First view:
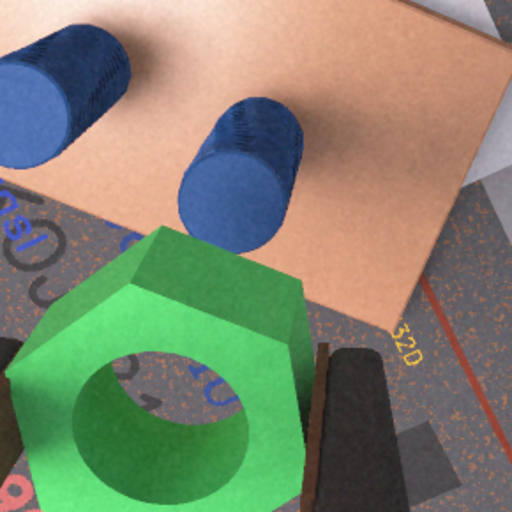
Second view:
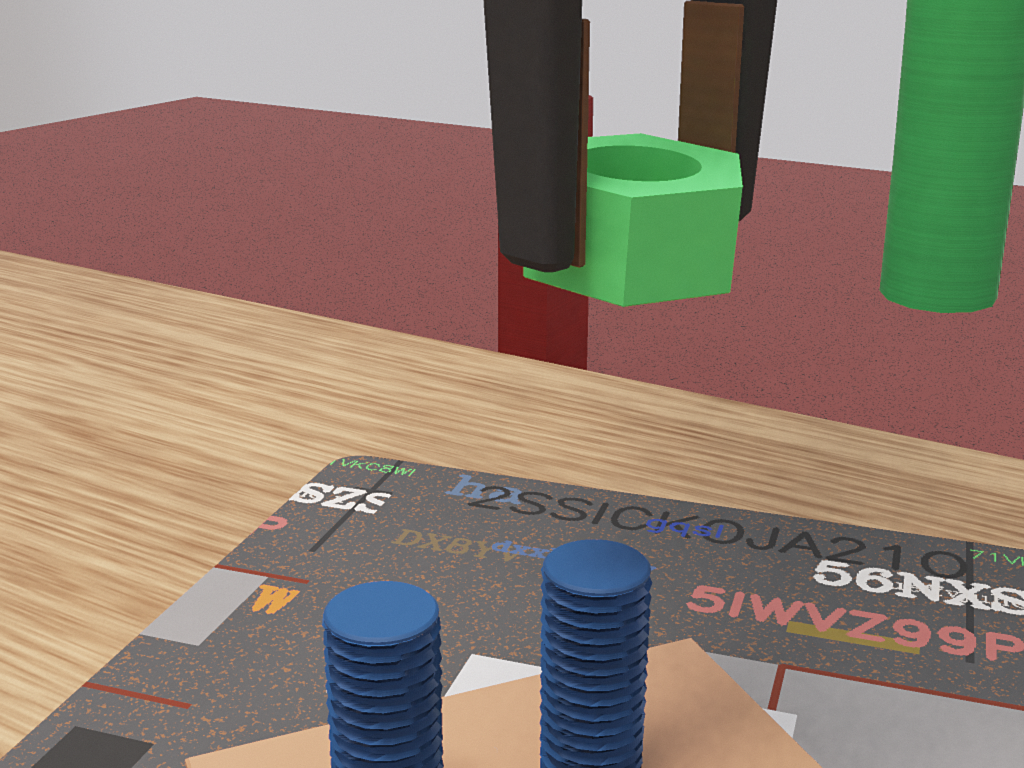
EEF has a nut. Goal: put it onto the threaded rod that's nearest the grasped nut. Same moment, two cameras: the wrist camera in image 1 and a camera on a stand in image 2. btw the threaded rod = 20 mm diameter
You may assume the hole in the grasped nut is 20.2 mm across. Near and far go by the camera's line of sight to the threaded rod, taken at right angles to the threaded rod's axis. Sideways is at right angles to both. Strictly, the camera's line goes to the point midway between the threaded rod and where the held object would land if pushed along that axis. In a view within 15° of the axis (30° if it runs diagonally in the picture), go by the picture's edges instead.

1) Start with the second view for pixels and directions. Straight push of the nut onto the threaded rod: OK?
Not yet. Swing the nut's tail end 2 degrees left and 4 degrees to the far side, pivoting on its leading end. Move the nut 4 mm left and 1 mm to the far side. Then push it straight on.
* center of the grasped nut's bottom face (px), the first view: (189, 356)
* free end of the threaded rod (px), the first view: (231, 203)
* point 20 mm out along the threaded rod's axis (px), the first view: (216, 240)
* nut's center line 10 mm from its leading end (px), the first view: (173, 397)
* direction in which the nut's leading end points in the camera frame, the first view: [0.02, -0.33, 0.94]
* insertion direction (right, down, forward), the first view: [-0.02, -0.26, 0.97]
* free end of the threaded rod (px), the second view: (596, 563)
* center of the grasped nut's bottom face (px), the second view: (628, 265)
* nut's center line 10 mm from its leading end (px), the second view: (633, 205)
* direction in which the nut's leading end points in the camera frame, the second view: [-0.03, 0.90, 0.43]
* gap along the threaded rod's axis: 55 mm
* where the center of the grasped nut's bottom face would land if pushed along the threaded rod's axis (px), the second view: (617, 568)
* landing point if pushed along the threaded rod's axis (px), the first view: (239, 224)
